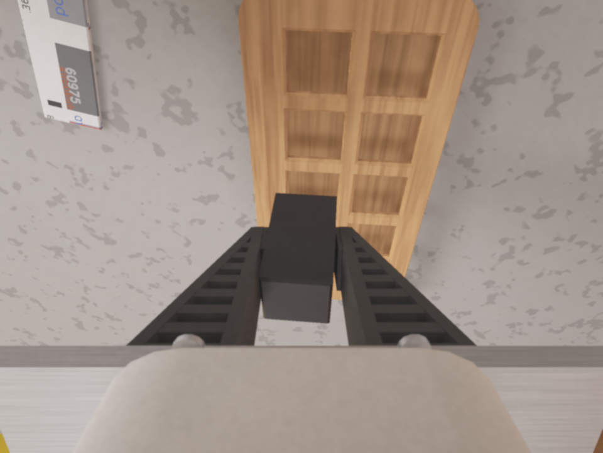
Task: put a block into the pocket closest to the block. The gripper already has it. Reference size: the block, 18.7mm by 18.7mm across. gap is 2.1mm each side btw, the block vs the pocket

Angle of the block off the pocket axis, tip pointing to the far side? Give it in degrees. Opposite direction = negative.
-1
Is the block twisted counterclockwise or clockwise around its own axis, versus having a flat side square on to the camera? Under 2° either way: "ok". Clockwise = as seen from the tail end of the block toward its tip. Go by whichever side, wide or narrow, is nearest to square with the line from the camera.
counterclockwise
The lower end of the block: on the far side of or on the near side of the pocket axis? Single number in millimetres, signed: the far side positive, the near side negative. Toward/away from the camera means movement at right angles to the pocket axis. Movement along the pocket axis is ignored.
-4.2
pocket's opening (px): (315, 137)
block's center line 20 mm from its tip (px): (300, 263)
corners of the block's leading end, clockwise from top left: (278, 193), (334, 196), (331, 235), (280, 232)
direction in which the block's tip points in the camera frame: [0.09, -0.71, 0.70]
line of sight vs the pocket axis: 33°
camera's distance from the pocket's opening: 17.6 cm
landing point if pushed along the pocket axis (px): (314, 128)
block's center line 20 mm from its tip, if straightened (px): (301, 263)
